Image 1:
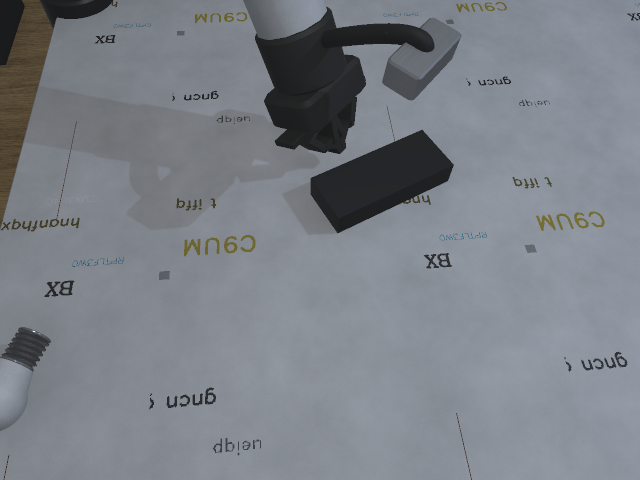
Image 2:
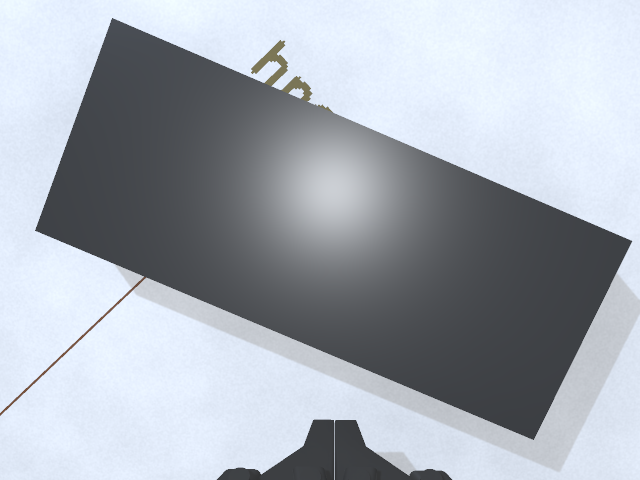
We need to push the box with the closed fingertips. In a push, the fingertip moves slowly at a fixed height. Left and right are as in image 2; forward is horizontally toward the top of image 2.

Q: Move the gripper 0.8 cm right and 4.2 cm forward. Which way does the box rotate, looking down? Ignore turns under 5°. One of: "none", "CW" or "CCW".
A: CCW

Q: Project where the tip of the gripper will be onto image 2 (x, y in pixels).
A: (368, 284)

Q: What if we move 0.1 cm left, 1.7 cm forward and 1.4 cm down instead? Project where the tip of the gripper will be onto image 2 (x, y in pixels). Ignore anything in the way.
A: (331, 364)
